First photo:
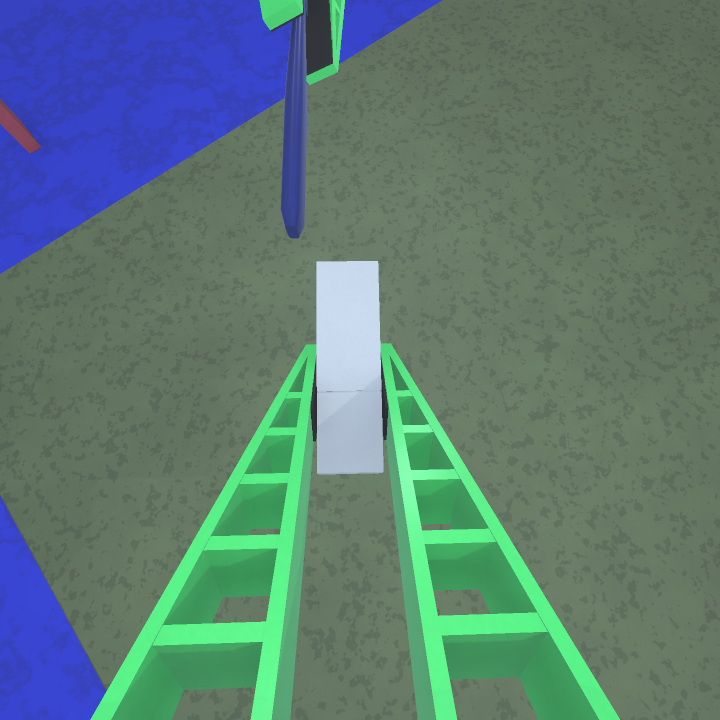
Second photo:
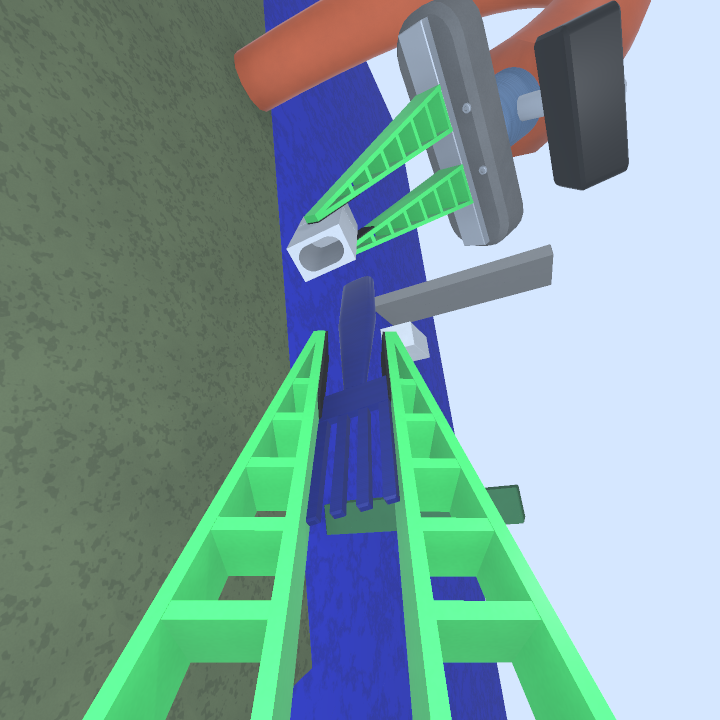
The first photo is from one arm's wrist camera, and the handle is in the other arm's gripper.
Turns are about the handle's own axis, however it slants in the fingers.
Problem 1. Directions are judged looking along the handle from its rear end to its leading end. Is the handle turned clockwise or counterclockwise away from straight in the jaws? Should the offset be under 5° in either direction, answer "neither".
counterclockwise

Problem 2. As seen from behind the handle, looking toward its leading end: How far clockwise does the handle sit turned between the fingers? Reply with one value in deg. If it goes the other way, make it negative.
-24

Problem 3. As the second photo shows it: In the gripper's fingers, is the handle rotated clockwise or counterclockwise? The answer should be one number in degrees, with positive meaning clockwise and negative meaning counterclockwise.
-24
